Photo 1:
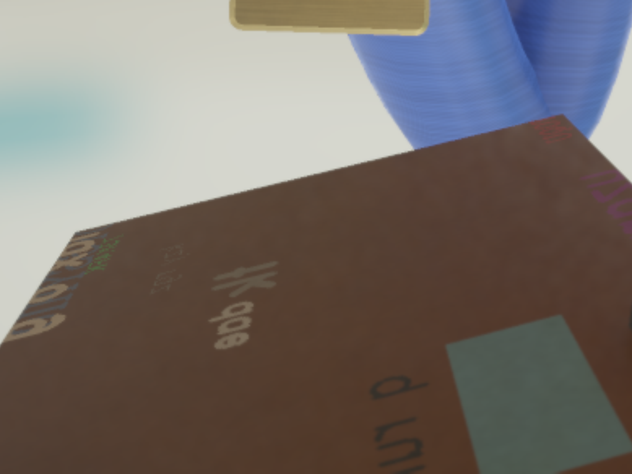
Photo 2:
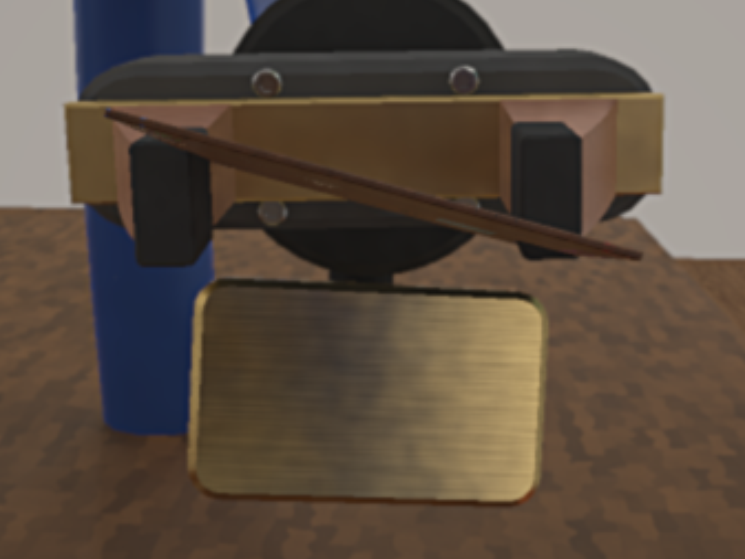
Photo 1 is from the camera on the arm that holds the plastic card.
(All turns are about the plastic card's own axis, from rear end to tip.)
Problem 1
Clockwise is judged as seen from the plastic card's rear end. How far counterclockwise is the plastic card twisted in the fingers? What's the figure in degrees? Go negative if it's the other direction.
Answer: +16

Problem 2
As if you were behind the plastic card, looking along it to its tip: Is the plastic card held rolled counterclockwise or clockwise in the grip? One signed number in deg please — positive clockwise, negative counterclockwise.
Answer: -16

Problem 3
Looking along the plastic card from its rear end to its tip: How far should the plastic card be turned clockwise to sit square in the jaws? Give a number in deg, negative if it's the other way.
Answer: +16

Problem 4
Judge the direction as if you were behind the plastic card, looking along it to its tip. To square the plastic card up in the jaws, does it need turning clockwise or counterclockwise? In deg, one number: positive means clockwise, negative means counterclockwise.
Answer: +16
